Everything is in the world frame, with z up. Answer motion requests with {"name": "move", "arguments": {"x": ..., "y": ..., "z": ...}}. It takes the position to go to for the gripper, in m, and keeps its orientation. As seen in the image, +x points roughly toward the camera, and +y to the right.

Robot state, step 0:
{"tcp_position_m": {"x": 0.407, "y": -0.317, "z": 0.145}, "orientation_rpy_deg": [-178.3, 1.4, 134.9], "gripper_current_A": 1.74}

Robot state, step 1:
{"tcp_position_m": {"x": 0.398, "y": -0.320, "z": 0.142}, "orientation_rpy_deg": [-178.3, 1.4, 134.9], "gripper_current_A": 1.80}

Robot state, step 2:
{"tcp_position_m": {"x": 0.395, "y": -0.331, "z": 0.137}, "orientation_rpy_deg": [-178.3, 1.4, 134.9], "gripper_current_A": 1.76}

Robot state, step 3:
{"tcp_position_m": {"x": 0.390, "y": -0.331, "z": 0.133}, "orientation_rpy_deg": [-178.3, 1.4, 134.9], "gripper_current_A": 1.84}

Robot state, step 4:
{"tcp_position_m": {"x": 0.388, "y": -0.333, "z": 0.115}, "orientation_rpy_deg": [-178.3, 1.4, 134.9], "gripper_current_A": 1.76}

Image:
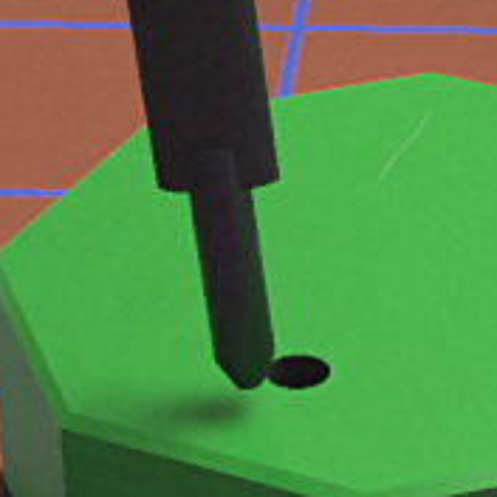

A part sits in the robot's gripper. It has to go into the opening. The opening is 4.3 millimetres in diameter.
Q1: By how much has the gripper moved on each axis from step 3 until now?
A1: {"x": -0.002, "y": -0.002, "z": -0.018}
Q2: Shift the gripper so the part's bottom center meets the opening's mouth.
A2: {"name": "move", "arguments": {"x": 0.384, "y": -0.330, "z": 0.113}}
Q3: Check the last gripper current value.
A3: 1.76 A
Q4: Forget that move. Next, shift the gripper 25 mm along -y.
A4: {"name": "move", "arguments": {"x": 0.388, "y": -0.358, "z": 0.115}}
